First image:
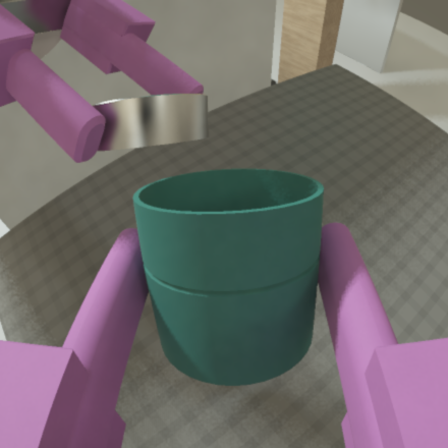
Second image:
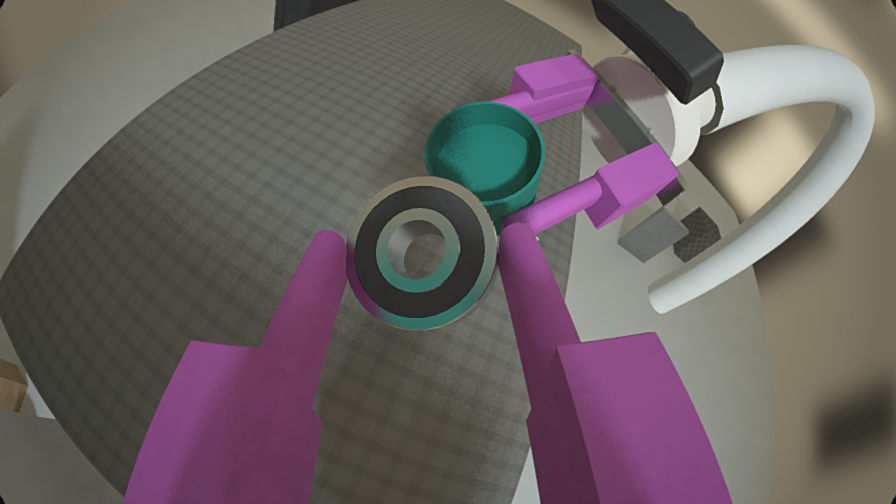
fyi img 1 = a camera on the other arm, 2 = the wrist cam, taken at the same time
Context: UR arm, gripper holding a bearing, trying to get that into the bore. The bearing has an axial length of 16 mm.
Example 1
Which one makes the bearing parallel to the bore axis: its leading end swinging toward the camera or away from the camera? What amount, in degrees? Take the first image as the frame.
0 degrees
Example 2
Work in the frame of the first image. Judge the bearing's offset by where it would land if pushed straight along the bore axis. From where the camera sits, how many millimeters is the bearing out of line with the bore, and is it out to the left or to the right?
23.8 mm, to the left
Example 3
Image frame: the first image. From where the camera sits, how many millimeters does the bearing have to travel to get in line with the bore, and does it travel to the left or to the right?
23.8 mm, to the right
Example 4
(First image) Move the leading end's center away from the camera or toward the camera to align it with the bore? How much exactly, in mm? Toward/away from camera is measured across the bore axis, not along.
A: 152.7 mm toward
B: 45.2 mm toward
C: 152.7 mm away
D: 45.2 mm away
B
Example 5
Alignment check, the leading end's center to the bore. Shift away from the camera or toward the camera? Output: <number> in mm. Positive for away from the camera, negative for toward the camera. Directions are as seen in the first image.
-45.2
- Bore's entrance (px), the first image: [228, 184]
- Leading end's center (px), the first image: [148, 141]
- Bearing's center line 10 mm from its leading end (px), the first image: [147, 116]
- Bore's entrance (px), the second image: [483, 148]
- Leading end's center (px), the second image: [428, 259]
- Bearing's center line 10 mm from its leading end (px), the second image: [421, 253]
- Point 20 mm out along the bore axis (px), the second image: [480, 120]
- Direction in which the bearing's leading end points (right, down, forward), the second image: [0.17, 0.21, 0.96]
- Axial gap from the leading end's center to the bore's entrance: 10.2 mm
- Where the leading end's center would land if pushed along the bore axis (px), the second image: [435, 264]
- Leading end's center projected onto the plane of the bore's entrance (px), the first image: [151, 167]
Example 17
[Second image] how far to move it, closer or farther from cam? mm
farther, 38.8 mm
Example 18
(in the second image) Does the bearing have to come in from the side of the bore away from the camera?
No
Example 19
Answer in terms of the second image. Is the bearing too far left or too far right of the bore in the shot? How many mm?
Left, 33.1 mm
